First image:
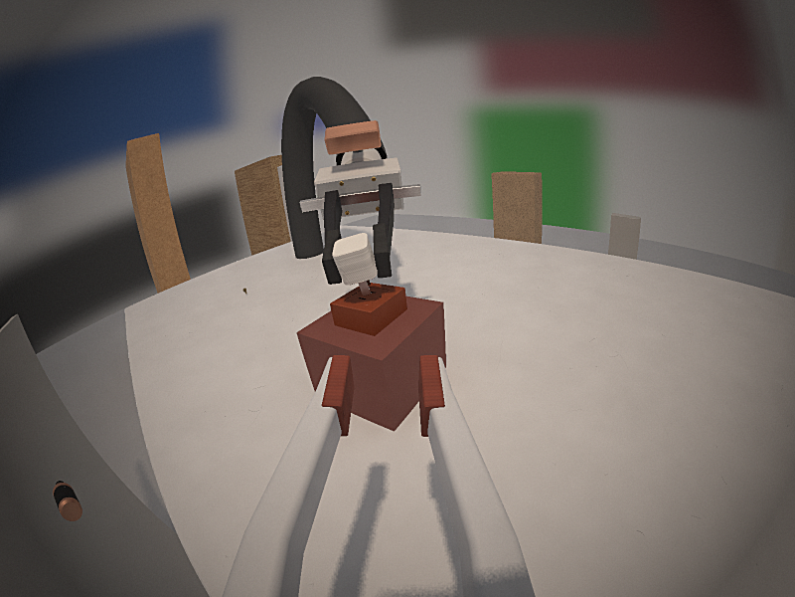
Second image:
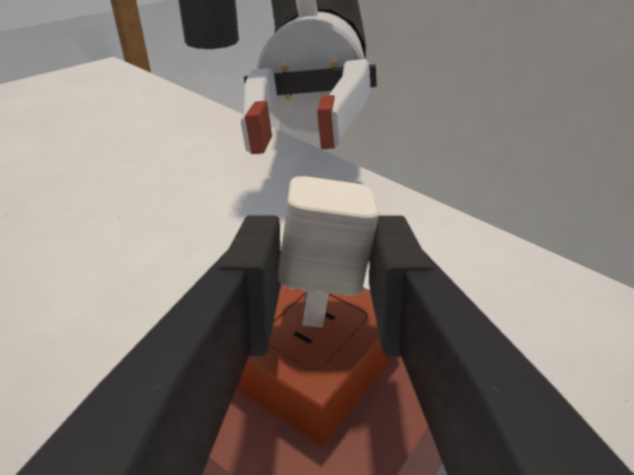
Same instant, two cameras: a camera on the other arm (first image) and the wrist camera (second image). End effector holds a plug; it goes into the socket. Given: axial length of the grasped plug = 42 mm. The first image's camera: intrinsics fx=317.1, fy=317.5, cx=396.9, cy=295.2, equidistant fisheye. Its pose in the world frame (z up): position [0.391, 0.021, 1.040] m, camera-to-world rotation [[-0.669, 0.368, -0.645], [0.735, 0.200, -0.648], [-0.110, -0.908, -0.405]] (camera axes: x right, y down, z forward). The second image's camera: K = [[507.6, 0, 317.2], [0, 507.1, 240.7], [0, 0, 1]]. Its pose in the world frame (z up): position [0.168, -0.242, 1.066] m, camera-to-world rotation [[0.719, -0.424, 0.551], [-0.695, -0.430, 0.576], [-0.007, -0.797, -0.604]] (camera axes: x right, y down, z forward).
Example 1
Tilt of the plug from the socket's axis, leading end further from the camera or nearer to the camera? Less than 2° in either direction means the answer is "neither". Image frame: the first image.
Further

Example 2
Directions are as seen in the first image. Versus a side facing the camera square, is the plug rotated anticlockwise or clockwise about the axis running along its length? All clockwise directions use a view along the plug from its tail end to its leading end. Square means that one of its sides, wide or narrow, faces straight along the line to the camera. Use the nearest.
Clockwise

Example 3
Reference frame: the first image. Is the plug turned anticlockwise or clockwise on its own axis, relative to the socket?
Anticlockwise

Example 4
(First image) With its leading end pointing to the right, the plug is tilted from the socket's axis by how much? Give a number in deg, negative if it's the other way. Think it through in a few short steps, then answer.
Leading end at (367,290)
30 mm back along its center line: (354,257)
If it were straight, that would be at (361,253)
The difference has a component of 7.0 px to the left
At about 1.36 px/mm, that's 7.0 / 1.36 = 5.1 mm
Its tail end leans asin(5.1 / 30) = 10° that way, so its leading end points to the right
Final answer: 10

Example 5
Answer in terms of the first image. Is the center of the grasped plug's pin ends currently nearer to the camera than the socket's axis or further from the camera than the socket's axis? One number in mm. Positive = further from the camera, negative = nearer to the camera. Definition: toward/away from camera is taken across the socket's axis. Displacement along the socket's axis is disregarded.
-0.6

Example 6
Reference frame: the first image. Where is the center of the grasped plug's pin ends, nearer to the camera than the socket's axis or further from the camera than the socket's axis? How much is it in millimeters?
0.6 mm nearer

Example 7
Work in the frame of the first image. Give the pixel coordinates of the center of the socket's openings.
(367,295)

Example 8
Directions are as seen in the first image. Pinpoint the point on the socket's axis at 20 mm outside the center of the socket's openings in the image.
(363,271)

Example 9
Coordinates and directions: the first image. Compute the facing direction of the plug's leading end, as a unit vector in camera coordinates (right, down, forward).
[0.25, 0.78, 0.58]

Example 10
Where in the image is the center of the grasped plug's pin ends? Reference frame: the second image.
(312,314)

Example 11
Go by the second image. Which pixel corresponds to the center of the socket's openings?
(314,325)

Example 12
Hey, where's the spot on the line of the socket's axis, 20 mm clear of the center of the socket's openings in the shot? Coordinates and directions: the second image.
(314,280)

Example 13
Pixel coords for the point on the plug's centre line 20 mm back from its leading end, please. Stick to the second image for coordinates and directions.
(321,260)

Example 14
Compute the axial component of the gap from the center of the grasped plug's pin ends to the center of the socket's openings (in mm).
4.7

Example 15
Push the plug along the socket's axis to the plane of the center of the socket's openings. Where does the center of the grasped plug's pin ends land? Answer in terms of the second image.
(312,324)

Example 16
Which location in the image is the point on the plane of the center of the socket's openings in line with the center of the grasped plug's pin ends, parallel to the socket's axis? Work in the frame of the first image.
(368,295)

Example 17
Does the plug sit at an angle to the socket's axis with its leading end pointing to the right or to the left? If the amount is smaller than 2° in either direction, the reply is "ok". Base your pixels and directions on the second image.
Left
